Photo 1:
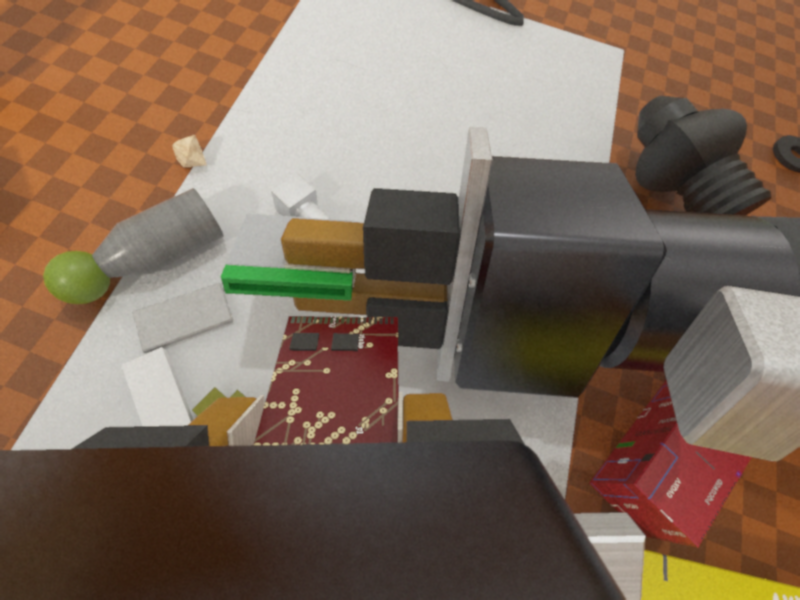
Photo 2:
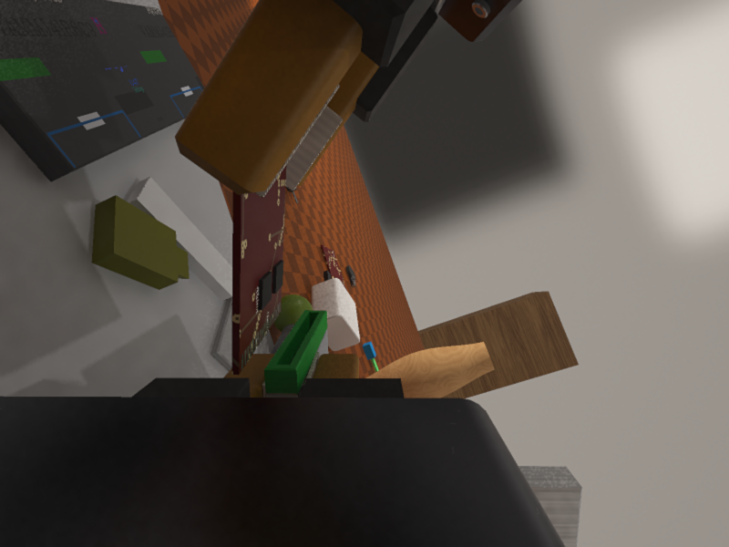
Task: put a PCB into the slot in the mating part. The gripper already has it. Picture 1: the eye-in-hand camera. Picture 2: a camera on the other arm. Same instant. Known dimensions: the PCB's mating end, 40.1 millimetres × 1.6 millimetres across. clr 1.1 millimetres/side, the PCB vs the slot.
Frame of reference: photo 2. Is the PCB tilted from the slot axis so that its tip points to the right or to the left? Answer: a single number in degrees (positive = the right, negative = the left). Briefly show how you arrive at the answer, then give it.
Tip at (260, 337)
30 mm back along its center line: (263, 224)
If it were straight, that would be at (252, 223)
The difference has a component of 11.7 px to the right
At about 4.22 px/mm, that's 11.7 / 4.22 = 2.8 mm
Its rear end leans asin(2.8 / 30) = 5° that way, so its tip points to the left
Answer: -5

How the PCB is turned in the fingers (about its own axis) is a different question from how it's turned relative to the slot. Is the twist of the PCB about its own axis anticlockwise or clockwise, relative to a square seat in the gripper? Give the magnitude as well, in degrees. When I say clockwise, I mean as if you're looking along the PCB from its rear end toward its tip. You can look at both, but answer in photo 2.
clockwise, 3 degrees

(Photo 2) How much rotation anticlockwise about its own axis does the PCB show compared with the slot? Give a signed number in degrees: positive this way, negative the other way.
+3

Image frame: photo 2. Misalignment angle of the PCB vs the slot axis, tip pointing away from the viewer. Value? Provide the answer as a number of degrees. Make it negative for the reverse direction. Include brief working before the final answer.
Tip at (260, 337)
30 mm back along its center line: (263, 224)
If it were straight, that would be at (252, 223)
The difference has a component of 0.3 px toward the viewer
At about 0.46 px/mm, that's 0.3 / 0.46 = 0.7 mm
Its rear end leans asin(0.7 / 30) = 1° that way, so its tip points away from the viewer
Answer: +1

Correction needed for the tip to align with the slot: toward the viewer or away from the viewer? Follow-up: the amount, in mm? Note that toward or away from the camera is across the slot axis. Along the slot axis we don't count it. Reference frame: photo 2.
away, 18.8 mm
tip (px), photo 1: (343, 317)
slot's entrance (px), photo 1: (287, 289)
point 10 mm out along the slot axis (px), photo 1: (282, 309)
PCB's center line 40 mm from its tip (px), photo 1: (332, 408)
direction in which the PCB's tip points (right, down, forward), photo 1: [-0.01, -0.64, 0.76]
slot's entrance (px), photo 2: (301, 334)
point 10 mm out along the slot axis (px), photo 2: (299, 304)
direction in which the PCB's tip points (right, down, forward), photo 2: [-0.09, 0.97, 0.24]
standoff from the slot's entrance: 7.6 mm
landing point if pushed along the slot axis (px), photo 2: (262, 364)
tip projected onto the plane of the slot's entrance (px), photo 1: (345, 302)

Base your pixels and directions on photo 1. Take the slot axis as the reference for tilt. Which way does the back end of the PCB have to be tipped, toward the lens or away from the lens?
Away from the lens

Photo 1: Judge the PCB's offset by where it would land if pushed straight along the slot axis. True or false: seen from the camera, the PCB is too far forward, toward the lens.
False

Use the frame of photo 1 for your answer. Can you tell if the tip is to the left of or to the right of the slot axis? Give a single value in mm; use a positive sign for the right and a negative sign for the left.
+21.9

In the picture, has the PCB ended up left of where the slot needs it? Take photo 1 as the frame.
No
